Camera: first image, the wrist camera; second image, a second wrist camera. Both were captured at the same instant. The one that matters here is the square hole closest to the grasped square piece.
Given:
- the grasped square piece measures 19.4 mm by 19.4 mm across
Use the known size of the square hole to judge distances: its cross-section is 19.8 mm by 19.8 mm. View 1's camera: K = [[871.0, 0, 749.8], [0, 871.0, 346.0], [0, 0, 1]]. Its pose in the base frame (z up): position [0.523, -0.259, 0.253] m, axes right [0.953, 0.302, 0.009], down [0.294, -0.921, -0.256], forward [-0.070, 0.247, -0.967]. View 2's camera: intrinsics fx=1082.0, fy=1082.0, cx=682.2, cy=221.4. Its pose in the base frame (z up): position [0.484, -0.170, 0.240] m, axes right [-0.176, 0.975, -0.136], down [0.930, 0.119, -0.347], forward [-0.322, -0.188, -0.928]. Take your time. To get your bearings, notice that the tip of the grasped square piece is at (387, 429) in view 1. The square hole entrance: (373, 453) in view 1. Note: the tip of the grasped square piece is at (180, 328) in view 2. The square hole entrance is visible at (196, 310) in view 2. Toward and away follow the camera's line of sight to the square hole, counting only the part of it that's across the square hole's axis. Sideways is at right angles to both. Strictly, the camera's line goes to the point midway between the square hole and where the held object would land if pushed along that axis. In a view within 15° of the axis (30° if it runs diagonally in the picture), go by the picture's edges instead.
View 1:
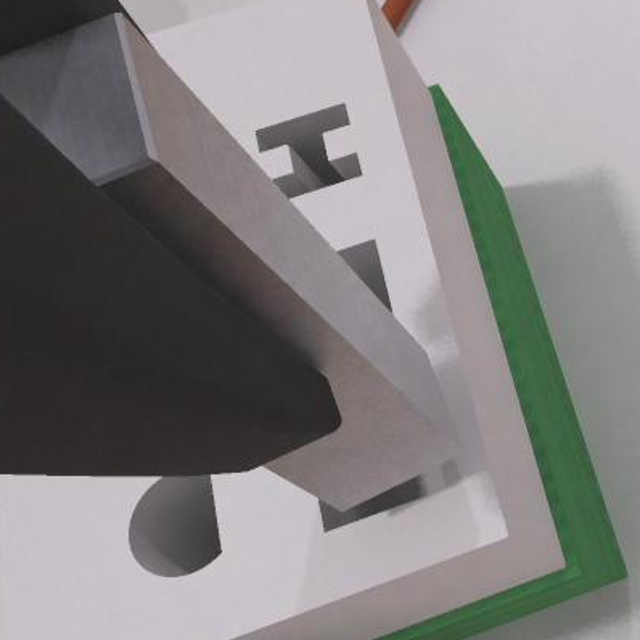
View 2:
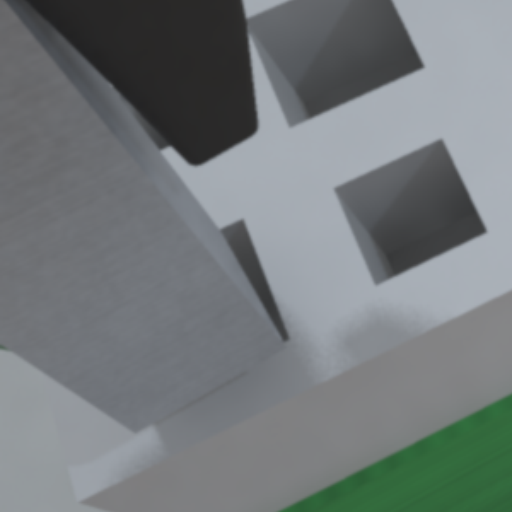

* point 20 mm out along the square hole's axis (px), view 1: (311, 419)
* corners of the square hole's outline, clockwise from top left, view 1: (303, 419), (419, 379), (446, 488), (324, 532)
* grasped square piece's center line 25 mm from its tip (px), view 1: (303, 360)
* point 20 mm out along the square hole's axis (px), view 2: (118, 254)
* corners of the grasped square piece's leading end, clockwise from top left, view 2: (79, 308), (219, 235), (283, 347), (138, 429)
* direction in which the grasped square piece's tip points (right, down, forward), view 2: [-0.06, 0.44, 0.90]
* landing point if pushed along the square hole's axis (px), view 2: (207, 346)
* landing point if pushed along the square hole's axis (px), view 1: (407, 442)
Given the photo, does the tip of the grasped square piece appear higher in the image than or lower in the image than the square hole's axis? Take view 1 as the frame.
higher
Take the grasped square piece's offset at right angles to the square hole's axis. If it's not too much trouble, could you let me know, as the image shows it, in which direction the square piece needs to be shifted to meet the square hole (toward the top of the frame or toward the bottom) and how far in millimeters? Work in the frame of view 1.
Toward the bottom of the frame, 4.2 mm
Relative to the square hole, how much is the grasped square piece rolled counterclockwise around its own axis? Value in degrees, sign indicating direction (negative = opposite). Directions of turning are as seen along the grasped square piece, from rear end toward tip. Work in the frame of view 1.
7
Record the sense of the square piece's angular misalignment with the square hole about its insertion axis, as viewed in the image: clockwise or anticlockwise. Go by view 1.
anticlockwise
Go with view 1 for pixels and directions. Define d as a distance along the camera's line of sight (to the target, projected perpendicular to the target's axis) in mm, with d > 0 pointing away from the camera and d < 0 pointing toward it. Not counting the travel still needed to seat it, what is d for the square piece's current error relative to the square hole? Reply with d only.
-3.7
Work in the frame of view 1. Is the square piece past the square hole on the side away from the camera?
No
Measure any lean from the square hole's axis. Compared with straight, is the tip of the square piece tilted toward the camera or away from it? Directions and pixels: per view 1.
The tip is tilted 4° toward the camera.
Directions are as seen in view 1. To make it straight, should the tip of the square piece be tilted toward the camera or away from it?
The tip should be tilted 4° away from the camera.
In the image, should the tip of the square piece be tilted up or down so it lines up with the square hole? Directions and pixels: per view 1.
up
